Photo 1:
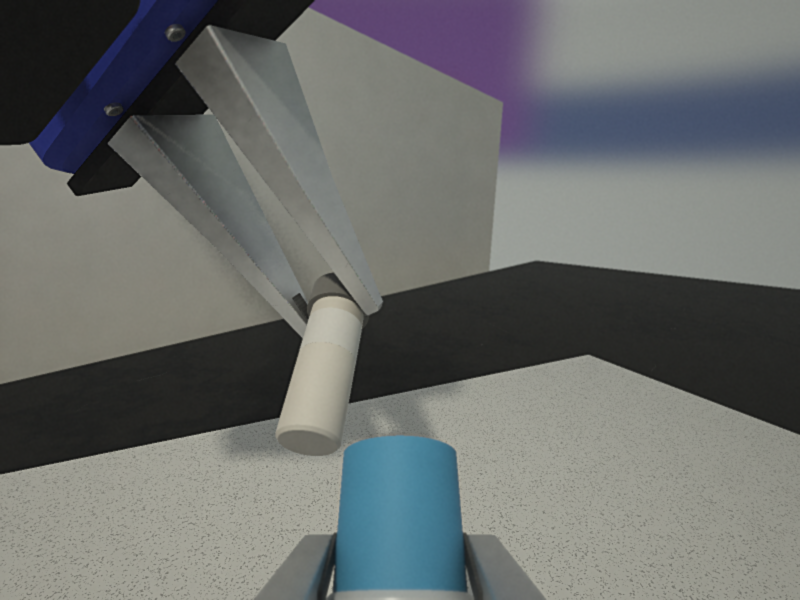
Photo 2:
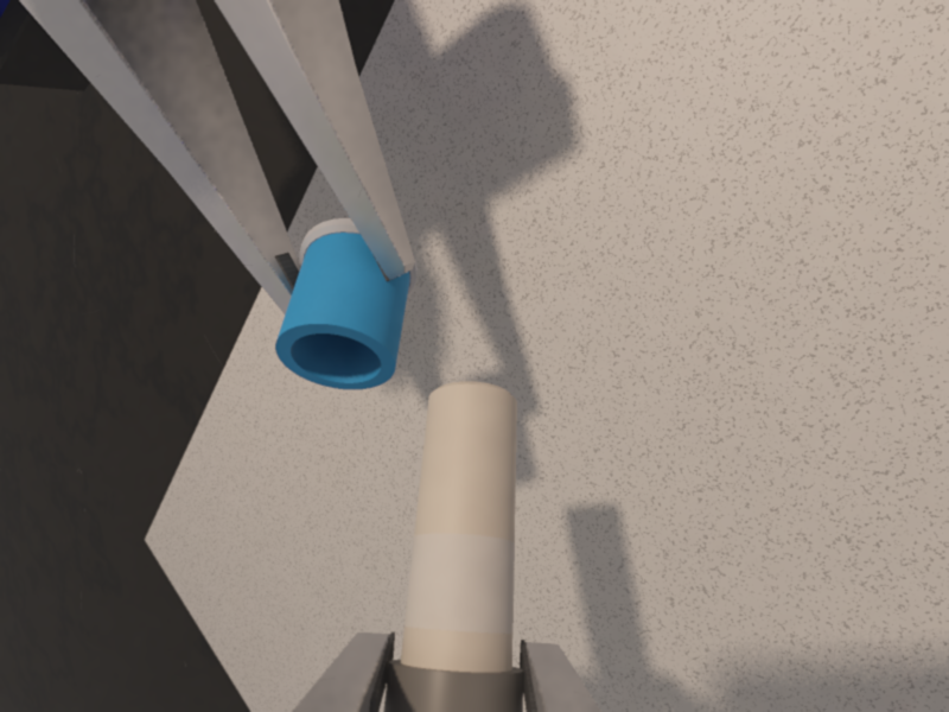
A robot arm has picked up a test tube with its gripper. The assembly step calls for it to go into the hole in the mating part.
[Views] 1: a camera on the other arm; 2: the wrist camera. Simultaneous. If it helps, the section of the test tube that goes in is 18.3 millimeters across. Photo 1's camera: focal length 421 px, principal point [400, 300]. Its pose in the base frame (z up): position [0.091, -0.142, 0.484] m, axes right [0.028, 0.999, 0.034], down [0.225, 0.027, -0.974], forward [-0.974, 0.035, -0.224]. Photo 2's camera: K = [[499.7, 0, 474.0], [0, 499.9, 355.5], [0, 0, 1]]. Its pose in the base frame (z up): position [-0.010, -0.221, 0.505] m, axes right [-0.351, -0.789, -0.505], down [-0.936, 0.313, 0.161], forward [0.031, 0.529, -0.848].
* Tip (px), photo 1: [307, 443]
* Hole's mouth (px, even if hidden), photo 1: [400, 455]
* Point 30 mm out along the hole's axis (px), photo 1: [400, 344]
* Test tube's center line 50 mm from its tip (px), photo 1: [339, 308]
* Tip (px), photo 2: [473, 397]
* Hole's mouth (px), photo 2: [336, 360]
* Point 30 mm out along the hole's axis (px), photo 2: [303, 493]
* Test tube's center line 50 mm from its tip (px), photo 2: [455, 683]
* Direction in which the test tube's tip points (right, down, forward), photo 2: [0.06, -0.89, 0.46]
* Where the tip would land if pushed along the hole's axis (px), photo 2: [475, 363]
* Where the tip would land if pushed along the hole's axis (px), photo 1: [303, 476]
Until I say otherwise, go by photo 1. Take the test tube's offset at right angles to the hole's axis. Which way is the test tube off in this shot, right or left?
It's off to the left.
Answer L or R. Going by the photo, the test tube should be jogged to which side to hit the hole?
R
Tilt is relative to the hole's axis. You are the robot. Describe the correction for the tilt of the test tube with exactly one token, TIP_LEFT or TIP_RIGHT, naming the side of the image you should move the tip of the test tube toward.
TIP_RIGHT
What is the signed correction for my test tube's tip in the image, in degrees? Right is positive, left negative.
5°
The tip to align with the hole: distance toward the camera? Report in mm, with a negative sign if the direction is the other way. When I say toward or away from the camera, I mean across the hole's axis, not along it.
20
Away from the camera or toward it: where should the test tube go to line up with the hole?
Toward it
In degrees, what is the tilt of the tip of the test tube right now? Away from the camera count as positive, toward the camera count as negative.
-5°
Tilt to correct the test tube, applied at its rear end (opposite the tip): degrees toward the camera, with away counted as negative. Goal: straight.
5°
